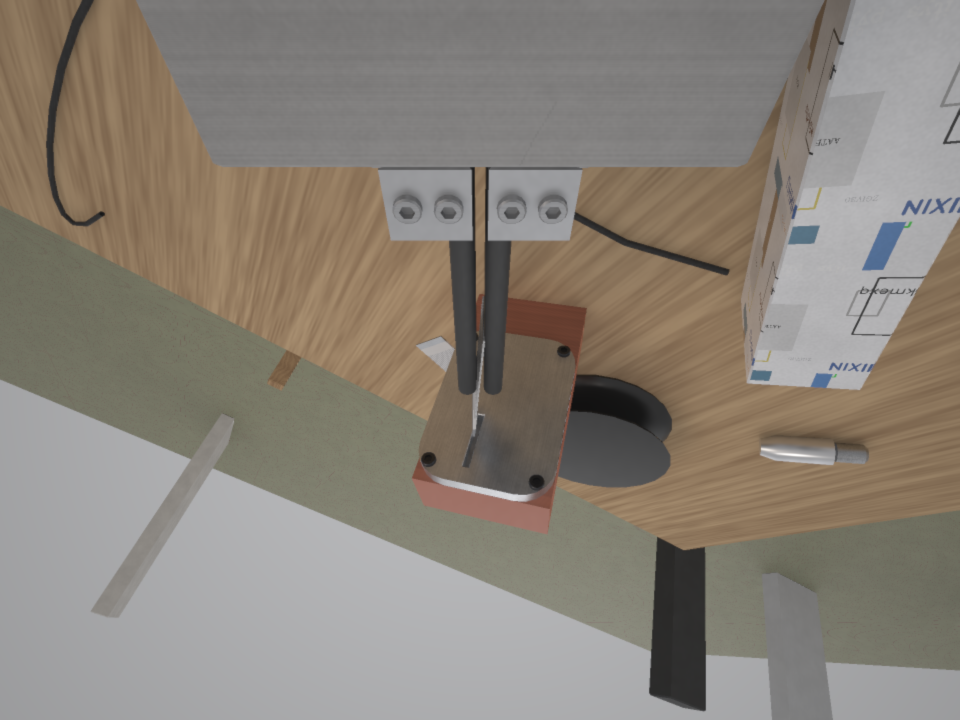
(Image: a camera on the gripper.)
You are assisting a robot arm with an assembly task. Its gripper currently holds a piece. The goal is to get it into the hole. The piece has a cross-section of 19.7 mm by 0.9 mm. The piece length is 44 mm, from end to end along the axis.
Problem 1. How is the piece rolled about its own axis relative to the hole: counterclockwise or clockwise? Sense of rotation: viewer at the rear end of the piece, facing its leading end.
counterclockwise
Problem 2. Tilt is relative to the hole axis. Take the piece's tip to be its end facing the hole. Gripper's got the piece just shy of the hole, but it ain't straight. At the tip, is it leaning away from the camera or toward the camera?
Toward
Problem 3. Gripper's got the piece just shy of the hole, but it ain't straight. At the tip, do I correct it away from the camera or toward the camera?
Away
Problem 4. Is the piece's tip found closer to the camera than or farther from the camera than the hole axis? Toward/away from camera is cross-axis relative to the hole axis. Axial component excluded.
farther
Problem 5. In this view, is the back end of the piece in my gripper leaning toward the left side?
No
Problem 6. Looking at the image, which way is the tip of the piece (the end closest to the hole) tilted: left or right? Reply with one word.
left
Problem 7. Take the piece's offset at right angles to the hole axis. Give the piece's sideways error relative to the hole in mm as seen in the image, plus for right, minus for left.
+2 mm
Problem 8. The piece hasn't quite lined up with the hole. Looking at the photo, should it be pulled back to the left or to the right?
It should be pulled back to the left.
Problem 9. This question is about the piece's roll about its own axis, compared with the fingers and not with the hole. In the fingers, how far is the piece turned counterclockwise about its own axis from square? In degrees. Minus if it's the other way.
0.3
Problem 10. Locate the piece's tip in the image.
[473, 413]
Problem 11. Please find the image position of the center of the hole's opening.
[473, 439]
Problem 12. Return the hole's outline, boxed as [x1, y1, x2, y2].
[462, 414, 484, 467]
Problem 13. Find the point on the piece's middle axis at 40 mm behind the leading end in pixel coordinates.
[482, 329]
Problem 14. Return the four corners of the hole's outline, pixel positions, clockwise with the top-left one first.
[478, 414], [484, 415], [468, 467], [462, 465]
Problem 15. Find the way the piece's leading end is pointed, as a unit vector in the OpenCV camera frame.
[-0.07, 0.69, 0.72]
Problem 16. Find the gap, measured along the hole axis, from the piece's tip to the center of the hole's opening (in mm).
6 mm
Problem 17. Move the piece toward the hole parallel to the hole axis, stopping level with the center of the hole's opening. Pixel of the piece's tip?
[475, 422]
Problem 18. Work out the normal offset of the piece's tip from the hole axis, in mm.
7 mm
